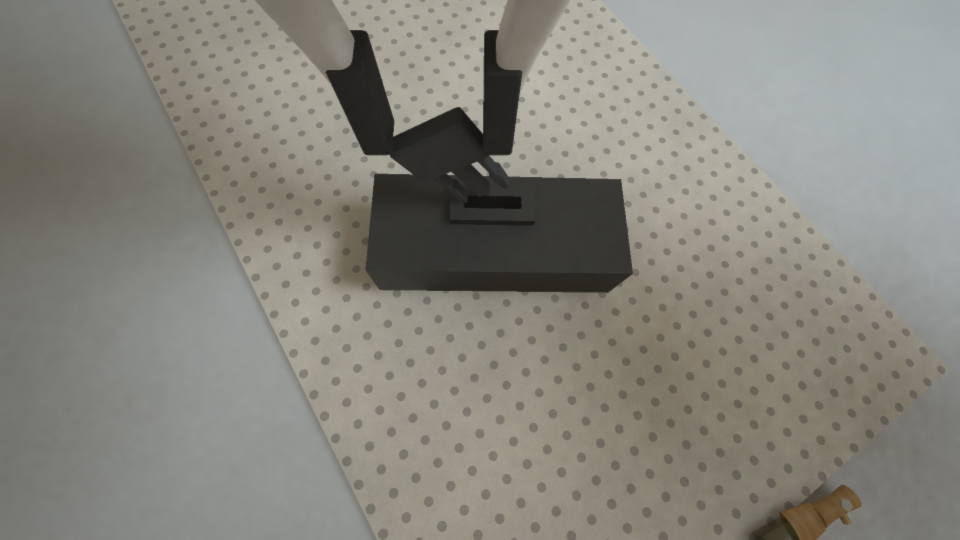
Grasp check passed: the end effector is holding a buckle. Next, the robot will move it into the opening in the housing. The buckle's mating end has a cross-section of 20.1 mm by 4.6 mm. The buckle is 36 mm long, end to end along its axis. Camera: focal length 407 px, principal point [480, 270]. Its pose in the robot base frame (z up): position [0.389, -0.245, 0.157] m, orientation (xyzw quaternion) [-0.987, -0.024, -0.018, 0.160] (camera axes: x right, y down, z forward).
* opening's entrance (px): [492, 202]
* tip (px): [485, 190]
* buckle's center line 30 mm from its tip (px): [434, 142]
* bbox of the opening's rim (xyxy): [463, 195, 521, 209]
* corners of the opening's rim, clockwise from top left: [463, 195], [521, 196], [521, 209], [463, 207]
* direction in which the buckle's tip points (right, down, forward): [0.49, 0.28, 0.83]
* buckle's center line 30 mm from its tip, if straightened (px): [491, 134]
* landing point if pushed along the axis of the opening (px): [484, 197]
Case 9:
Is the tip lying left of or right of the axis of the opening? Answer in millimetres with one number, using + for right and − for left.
-3.1
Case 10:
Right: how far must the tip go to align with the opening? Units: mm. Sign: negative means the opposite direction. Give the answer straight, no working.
3.1
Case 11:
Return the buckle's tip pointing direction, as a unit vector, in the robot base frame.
[0.52, 0.02, -0.85]
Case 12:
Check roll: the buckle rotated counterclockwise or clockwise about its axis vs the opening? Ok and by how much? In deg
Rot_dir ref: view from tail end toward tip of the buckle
counterclockwise, 4°
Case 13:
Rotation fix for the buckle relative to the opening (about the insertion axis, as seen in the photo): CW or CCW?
CW
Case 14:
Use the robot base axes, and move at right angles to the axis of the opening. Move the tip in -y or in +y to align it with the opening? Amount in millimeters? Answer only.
-y, 1.8 mm
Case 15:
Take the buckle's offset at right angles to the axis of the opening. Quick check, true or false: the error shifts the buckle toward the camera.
False
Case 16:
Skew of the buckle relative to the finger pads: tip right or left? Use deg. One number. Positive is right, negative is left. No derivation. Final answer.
29
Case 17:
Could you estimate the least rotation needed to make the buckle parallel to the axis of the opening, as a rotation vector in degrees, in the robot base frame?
[-1, 32, 0]
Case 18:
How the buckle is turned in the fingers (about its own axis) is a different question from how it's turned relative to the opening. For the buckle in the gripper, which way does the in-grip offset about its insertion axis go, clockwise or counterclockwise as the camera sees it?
counterclockwise
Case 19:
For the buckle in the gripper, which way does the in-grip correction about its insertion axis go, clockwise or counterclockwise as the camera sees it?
clockwise
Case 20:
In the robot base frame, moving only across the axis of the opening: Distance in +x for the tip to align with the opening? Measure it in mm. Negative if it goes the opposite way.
3.0
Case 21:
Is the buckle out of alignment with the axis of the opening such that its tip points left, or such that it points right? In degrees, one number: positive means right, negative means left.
31
